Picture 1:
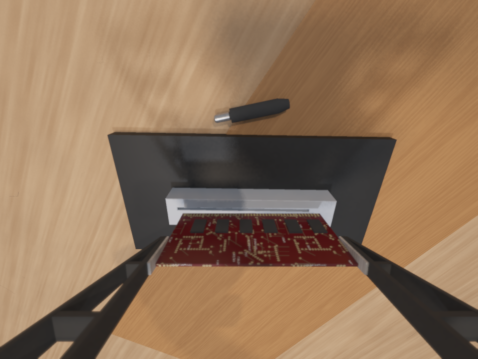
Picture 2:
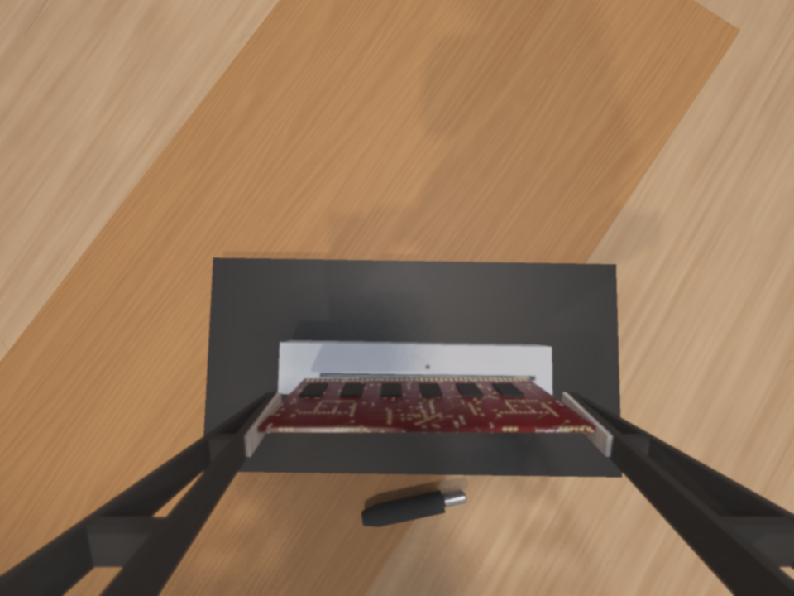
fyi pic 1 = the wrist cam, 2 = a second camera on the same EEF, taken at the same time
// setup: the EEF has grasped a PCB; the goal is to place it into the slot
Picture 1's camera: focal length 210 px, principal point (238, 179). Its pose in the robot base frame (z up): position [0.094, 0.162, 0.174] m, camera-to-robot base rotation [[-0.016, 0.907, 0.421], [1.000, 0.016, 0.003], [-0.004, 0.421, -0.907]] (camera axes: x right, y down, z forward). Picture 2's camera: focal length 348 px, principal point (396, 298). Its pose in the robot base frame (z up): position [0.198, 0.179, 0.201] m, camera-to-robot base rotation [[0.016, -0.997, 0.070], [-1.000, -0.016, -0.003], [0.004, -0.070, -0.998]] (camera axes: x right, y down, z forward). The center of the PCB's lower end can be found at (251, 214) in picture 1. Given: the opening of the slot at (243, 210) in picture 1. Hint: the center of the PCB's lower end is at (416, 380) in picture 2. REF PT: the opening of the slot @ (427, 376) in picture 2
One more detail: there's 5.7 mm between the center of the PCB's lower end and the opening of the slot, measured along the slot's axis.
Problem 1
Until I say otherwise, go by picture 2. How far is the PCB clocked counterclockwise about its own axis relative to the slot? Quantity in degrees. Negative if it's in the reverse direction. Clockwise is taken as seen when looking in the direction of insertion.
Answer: 1
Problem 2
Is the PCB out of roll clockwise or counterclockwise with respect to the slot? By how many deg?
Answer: counterclockwise, 1°
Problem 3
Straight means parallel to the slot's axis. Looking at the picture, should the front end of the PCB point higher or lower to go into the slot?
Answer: lower
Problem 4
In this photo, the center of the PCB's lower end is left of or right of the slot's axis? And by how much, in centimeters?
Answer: left, 0.51 cm
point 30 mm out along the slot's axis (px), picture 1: (244, 239)
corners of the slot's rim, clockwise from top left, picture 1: (179, 207), (306, 209), (306, 212), (180, 210)
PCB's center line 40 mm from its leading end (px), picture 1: (255, 252)
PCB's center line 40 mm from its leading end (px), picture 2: (424, 417)
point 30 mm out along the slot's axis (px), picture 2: (435, 390)
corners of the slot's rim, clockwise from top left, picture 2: (324, 373), (530, 376), (531, 380), (324, 377)
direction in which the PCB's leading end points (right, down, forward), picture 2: [0.00, -0.04, 1.00]
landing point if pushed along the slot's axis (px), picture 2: (415, 377)
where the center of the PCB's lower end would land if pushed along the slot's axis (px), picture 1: (250, 209)
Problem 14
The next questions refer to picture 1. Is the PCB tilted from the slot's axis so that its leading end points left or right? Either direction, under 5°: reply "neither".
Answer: neither
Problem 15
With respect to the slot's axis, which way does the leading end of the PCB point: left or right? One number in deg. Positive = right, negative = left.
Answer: -1
